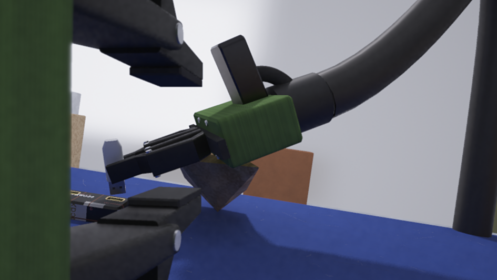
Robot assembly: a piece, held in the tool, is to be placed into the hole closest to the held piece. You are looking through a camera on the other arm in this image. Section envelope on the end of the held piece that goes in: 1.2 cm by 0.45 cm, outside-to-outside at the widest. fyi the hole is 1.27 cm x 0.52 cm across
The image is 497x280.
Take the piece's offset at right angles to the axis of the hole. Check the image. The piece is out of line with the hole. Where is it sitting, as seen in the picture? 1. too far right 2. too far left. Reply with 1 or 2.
1
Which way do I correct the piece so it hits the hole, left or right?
left
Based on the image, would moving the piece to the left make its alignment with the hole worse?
No
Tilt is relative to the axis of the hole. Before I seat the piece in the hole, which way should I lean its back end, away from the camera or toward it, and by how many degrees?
Away from the camera, by 6 degrees.
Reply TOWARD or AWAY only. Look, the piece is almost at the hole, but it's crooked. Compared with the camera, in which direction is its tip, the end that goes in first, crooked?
AWAY
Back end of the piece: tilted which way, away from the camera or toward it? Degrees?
Toward the camera, 6°
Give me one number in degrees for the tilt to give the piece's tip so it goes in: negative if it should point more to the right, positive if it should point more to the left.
+10°
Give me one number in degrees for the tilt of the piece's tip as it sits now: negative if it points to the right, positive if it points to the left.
-10°
